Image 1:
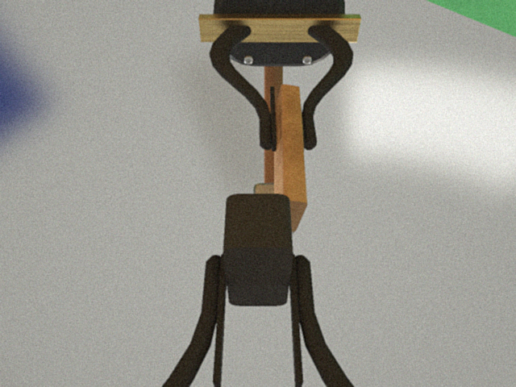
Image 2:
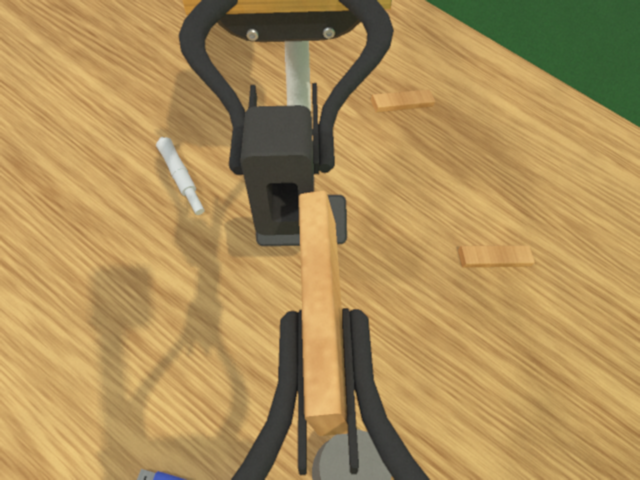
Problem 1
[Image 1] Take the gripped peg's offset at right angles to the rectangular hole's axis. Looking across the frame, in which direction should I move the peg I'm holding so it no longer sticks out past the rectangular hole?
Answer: To the left.

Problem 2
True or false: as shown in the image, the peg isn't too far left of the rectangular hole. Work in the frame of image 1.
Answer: True

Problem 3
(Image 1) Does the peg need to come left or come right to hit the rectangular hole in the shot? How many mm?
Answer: Left, 9.7 mm
